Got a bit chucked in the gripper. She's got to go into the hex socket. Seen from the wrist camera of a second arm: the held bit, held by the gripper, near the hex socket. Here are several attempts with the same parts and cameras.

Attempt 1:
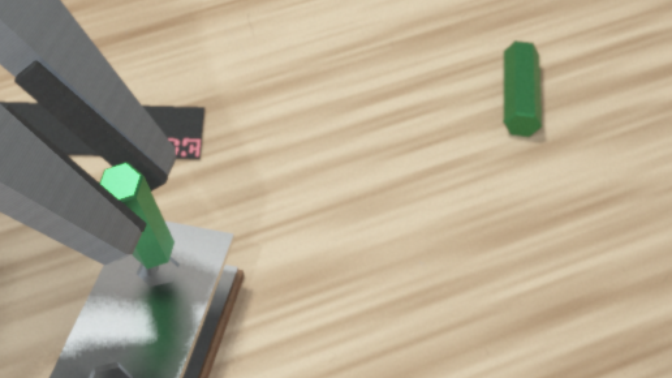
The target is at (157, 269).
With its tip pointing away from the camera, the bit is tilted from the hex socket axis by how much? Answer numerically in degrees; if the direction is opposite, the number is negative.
14
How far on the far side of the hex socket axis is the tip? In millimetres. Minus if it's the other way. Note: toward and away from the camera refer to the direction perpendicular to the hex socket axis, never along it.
0.0

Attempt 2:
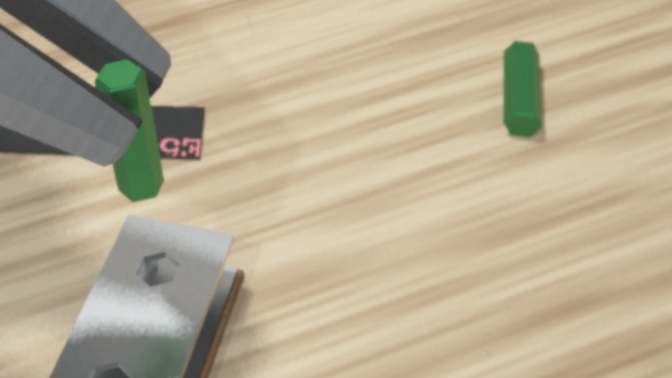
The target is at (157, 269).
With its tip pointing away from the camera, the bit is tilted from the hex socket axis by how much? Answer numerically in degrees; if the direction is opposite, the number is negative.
0
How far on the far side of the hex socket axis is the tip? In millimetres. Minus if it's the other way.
0.0

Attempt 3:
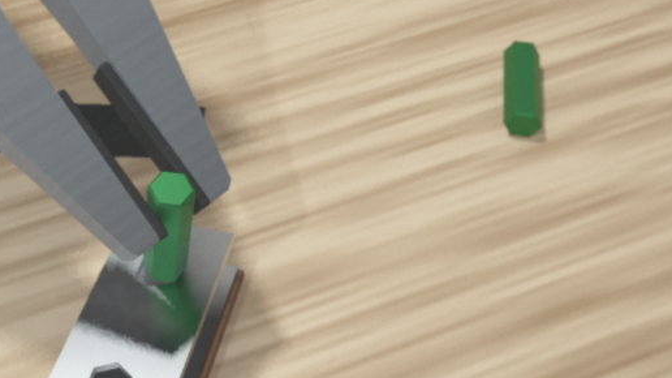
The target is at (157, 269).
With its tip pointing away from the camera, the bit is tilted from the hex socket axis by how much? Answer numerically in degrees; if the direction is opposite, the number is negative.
12
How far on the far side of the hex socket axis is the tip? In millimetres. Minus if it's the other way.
-0.3

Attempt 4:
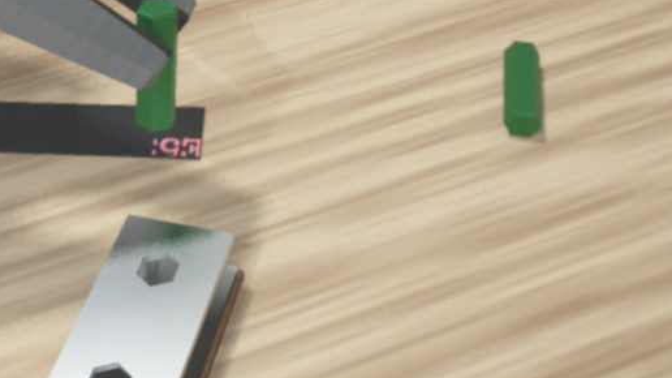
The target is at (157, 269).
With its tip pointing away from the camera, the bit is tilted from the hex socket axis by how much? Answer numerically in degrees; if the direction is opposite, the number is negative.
-6
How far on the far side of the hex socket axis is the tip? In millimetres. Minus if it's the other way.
30.2

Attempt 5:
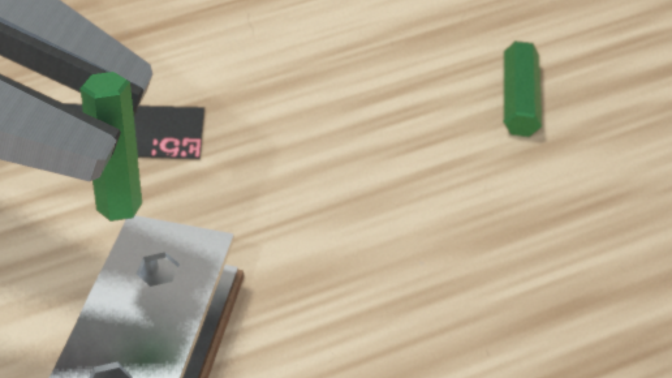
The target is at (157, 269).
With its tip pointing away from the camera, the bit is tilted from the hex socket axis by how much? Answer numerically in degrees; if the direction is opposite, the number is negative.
-8
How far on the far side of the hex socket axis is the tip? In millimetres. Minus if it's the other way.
-1.3

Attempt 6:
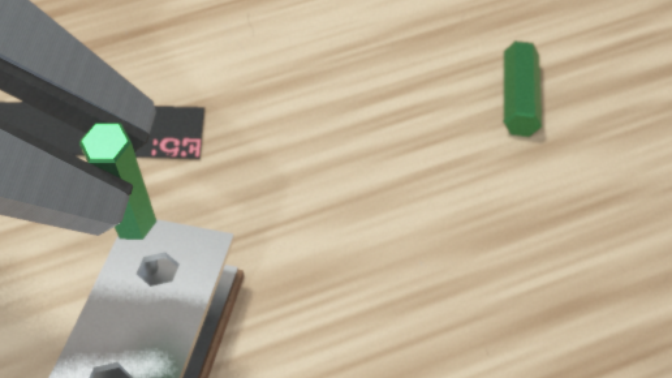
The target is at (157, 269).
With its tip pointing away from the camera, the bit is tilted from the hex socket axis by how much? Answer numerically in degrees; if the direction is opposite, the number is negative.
13
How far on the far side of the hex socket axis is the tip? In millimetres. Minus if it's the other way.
-5.3
